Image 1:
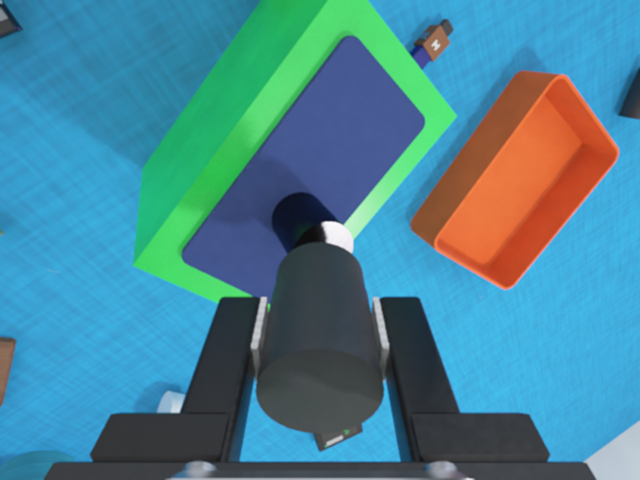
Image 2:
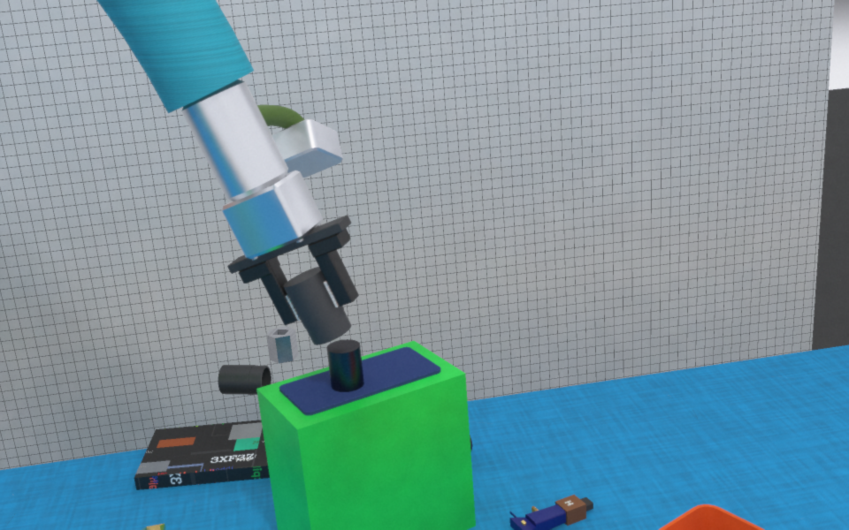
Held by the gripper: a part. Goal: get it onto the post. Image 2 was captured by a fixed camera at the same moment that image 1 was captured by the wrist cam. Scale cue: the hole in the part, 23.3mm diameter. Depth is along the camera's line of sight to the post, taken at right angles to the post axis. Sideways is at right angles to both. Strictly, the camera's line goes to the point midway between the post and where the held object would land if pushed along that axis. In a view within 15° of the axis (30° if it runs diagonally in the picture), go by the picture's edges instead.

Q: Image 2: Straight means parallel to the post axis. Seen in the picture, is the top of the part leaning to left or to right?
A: left
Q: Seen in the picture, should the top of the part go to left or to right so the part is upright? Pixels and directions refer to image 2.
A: right
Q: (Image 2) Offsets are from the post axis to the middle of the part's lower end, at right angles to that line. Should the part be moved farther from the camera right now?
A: Yes
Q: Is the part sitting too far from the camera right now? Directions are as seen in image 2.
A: No
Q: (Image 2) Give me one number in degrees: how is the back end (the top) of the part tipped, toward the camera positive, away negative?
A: -8°
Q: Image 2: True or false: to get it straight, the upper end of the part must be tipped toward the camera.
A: True
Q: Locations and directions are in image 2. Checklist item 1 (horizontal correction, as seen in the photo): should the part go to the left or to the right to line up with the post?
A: Right
